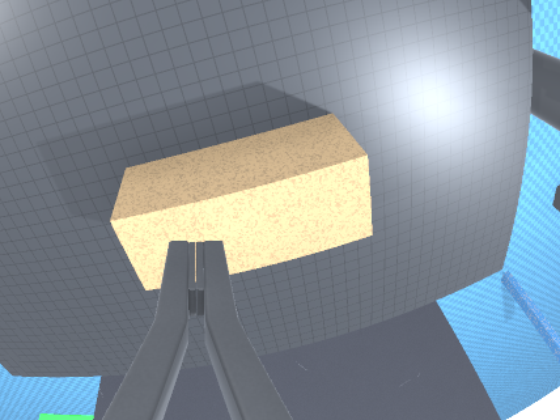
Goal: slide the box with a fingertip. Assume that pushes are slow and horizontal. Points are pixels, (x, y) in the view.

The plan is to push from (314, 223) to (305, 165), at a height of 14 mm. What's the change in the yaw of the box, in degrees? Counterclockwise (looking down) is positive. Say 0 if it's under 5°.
26
